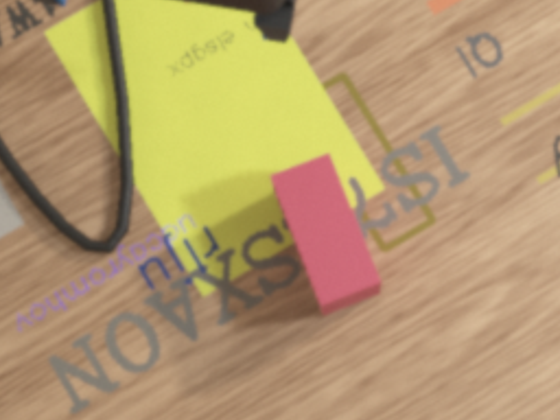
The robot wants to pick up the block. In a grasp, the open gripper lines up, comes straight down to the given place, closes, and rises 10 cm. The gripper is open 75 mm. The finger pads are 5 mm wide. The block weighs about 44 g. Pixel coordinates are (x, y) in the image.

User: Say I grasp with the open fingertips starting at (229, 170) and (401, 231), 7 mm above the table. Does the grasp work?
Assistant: Yes.
